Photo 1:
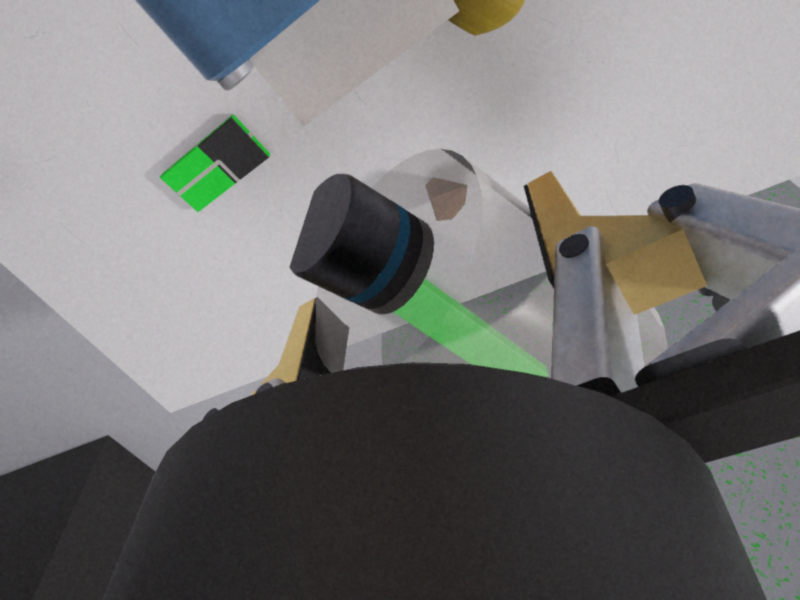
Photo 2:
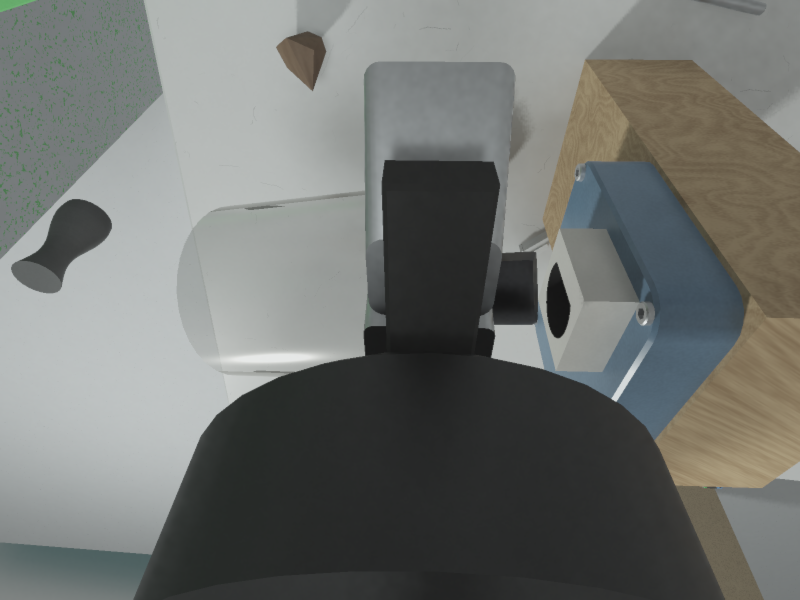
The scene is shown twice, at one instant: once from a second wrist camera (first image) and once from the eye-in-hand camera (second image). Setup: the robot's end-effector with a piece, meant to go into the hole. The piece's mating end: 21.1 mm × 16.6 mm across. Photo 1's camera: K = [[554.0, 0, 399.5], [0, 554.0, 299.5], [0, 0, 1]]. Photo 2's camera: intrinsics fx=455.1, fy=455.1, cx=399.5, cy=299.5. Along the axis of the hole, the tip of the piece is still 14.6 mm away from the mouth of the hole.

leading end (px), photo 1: (317, 222)
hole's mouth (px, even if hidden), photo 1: (376, 46)
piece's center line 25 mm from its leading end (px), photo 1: (415, 276)
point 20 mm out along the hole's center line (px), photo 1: (436, 134)
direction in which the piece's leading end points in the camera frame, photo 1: [-0.74, -0.37, -0.56]
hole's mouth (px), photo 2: (557, 299)
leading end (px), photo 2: (535, 280)
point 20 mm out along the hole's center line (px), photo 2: (490, 298)
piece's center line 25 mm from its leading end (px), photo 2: (433, 284)
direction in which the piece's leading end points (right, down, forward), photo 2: [0.94, -0.02, -0.33]
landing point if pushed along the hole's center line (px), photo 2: (597, 281)
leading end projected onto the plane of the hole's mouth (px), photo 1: (261, 161)

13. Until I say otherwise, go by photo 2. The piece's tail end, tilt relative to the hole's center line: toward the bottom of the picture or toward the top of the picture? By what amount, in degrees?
3° down

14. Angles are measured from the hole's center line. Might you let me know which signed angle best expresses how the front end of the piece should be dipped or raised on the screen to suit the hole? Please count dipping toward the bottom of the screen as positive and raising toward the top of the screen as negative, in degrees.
+3°

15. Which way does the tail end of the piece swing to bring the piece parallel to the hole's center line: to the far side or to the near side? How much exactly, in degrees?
18° to the near side

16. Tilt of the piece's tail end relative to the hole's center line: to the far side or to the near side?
far side

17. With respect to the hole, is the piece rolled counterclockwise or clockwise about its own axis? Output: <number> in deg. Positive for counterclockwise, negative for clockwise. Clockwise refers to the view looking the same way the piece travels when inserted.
+34

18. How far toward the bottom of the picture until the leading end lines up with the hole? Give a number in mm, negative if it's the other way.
+5.0

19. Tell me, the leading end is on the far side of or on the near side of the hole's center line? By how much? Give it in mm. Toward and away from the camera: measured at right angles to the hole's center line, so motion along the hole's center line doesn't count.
29.4 mm to the near side

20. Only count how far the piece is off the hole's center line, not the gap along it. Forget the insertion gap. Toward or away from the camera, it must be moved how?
Away from the camera

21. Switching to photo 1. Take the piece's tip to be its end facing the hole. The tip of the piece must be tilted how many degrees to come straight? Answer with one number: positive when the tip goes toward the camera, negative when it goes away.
-7°

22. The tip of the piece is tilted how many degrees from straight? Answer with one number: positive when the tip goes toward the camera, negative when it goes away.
+7°

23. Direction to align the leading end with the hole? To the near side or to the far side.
far side

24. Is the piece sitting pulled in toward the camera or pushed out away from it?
Pulled in toward the camera, 10.3 mm.
